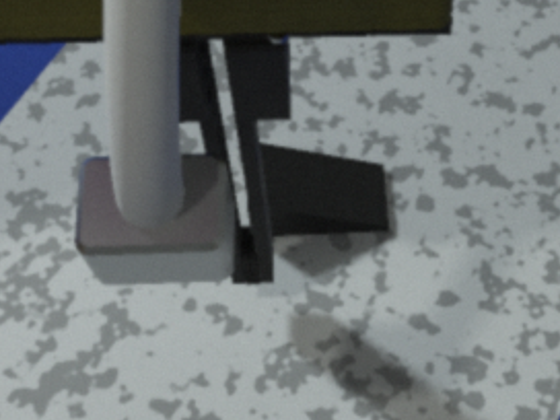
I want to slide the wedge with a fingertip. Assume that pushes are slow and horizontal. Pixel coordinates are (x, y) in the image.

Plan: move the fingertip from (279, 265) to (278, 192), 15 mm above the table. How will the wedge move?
It slides, and turns clockwise by about 15° (seen from above).
